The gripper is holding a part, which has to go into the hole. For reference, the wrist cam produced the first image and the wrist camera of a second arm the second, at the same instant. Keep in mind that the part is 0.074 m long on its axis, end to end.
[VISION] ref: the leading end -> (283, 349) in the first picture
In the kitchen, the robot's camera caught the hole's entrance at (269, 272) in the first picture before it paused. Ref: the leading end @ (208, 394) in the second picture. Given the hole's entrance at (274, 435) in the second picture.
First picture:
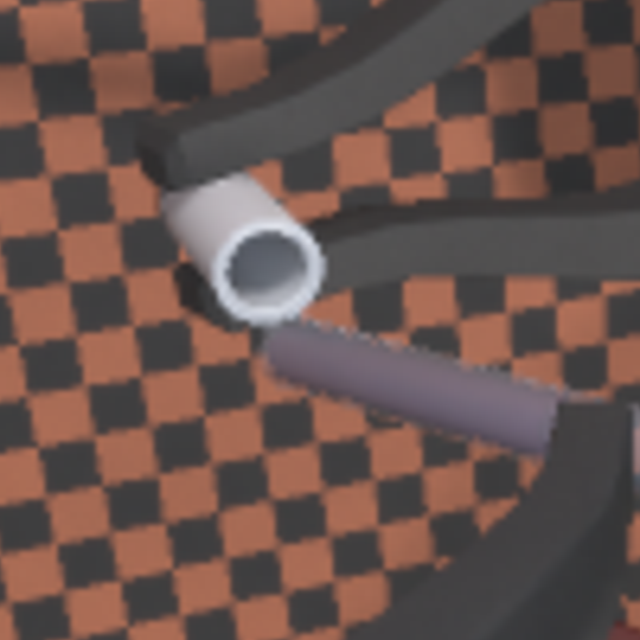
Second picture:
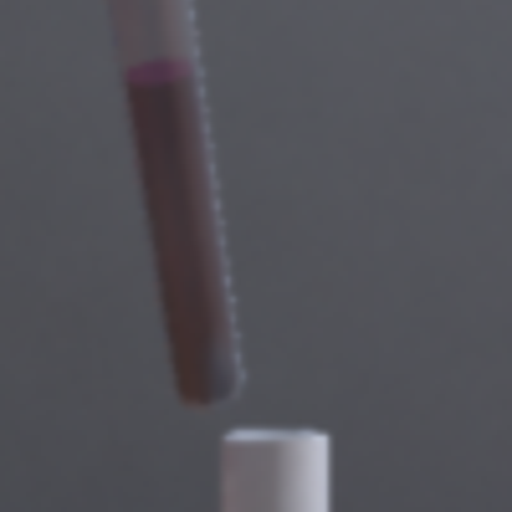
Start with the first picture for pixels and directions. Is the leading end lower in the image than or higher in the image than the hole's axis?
lower
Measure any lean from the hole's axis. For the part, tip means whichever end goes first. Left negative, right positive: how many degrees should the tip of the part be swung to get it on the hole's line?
32°
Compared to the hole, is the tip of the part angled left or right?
Left.
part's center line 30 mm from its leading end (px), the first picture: (480, 405)
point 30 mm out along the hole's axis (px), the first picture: (335, 350)
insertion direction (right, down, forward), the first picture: [-0.44, -0.29, 0.85]
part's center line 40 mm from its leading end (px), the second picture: (160, 77)
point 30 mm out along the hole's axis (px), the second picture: (275, 185)
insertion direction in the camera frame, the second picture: [0.00, 0.99, 0.12]
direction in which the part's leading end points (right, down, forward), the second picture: [0.11, 0.78, 0.61]
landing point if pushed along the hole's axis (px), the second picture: (209, 434)
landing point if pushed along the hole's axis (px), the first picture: (273, 336)
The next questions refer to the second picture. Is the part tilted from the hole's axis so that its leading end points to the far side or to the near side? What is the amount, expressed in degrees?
far side, 31°
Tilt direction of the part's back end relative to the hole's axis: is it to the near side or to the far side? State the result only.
near side
